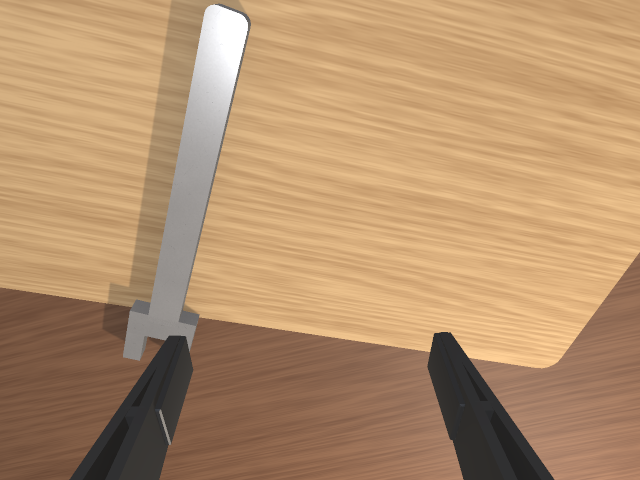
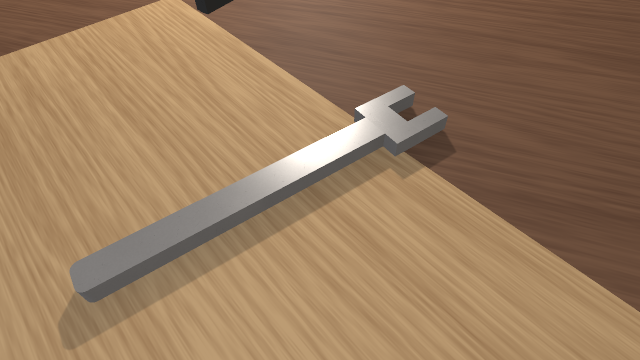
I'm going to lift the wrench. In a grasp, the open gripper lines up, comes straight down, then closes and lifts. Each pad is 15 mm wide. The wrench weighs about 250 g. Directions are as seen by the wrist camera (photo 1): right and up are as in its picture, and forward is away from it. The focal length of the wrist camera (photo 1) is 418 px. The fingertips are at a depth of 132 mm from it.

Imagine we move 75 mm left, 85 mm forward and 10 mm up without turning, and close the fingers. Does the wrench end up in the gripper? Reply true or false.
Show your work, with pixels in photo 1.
Open fingertips: (96, 289) and (243, 288)
Their height above the table: 6 mm
Way in: clear.
The fingers overlap it by 3 mm from their tips.
Width at the pads: 21 mm
Once gripped, the pads press on it head-on.
Weight: about 250 g
Center of mass: (181, 238), 31 mm horizontally from the middle of where it's gripped
The pads can hold that.
Answer: true
